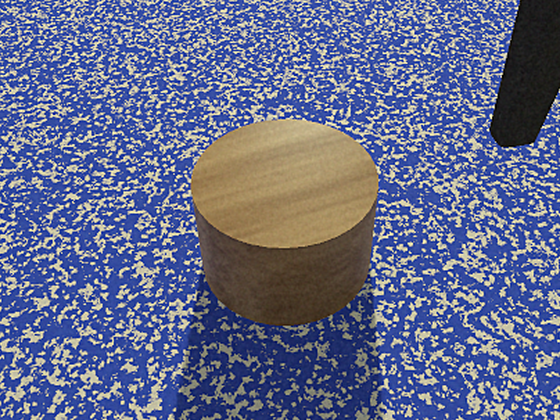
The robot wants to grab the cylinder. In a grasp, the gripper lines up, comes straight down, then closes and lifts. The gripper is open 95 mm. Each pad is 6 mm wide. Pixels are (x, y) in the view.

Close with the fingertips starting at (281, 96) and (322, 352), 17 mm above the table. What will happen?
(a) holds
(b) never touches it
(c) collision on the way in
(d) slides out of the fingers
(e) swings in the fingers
a
